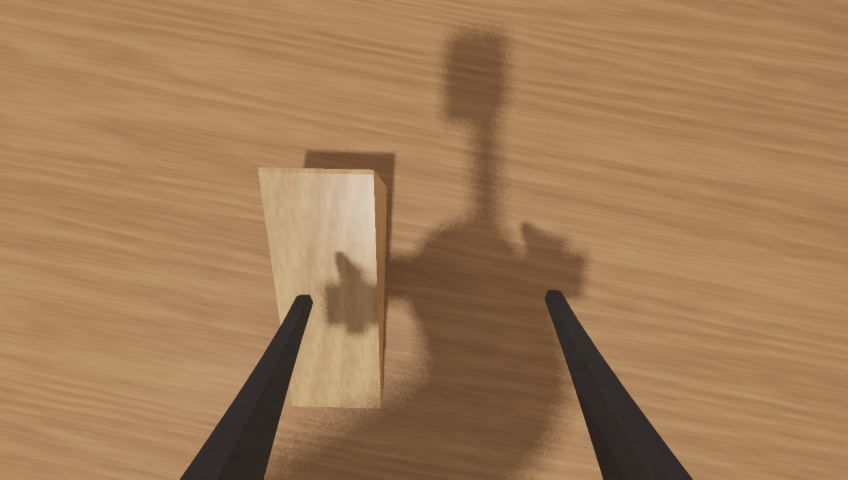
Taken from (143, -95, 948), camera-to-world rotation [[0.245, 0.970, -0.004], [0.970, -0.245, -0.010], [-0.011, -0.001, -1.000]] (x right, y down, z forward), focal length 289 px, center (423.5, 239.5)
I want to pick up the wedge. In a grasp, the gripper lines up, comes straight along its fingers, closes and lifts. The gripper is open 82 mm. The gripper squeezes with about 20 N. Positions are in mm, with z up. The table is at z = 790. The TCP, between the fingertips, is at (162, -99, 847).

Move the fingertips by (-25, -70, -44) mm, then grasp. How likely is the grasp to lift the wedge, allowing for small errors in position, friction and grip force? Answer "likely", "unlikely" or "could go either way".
unlikely

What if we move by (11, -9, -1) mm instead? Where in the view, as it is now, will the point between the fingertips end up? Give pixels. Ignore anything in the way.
(410, 331)

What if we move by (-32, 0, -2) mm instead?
(406, 209)

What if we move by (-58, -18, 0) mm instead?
(337, 149)

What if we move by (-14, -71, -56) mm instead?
(296, 282)
